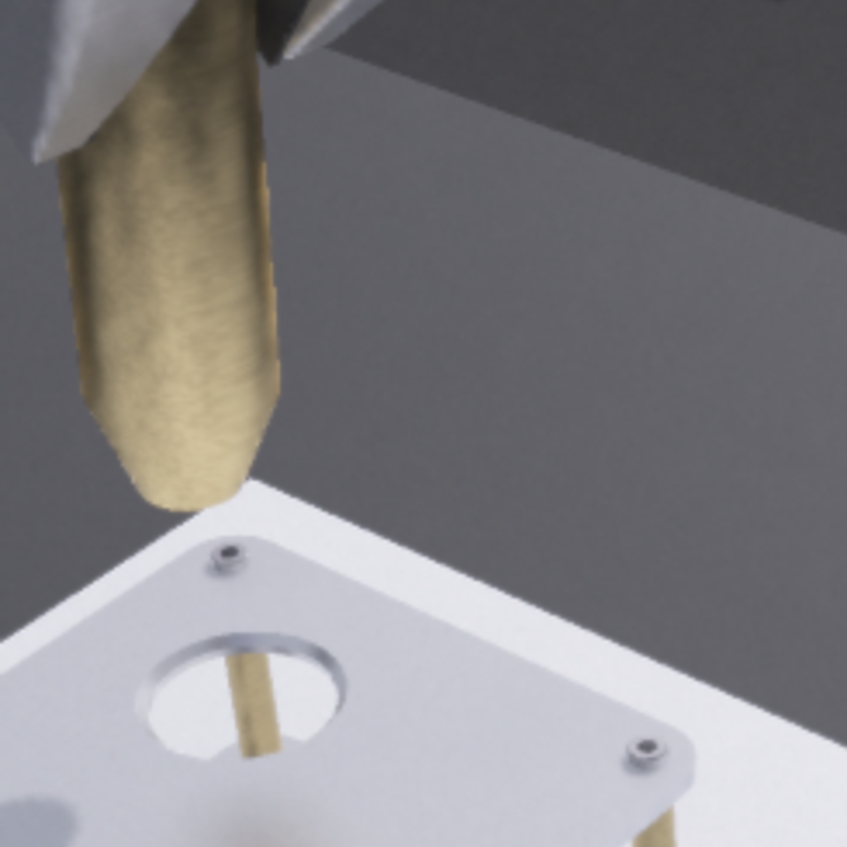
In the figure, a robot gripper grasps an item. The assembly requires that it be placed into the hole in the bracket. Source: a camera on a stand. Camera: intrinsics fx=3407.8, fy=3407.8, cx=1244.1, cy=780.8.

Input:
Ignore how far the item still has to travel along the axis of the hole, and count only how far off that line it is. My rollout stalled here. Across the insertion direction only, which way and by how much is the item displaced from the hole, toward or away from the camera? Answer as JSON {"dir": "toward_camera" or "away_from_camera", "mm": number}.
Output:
{"dir": "away_from_camera", "mm": 5.5}
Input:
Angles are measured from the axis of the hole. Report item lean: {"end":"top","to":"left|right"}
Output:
{"end":"top","to":"right"}
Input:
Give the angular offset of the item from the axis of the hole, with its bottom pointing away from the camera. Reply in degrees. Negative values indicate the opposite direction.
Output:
-1
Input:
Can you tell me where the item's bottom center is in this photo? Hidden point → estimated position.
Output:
(190, 482)
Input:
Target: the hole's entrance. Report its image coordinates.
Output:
(241, 694)
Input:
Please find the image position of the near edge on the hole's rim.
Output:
(251, 751)
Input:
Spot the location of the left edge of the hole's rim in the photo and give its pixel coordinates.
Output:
(146, 708)
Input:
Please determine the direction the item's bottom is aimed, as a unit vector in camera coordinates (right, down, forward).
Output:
[-0.11, 0.79, 0.61]
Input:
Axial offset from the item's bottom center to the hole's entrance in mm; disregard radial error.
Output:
24.5 mm
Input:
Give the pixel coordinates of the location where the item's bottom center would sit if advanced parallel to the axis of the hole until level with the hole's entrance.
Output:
(221, 666)
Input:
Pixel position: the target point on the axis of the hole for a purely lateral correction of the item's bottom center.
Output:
(211, 510)
